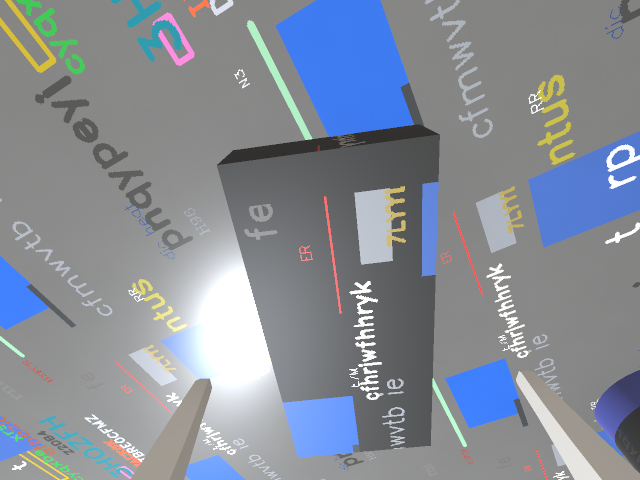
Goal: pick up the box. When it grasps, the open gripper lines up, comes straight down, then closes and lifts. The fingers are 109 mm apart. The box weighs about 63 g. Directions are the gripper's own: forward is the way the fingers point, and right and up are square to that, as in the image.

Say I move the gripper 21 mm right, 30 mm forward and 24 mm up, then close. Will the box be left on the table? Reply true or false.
true

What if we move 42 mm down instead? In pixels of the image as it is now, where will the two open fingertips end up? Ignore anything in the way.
(228, 454) and (492, 447)

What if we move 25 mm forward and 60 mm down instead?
(244, 423) and (460, 418)

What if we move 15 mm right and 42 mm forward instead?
(269, 306) and (501, 300)
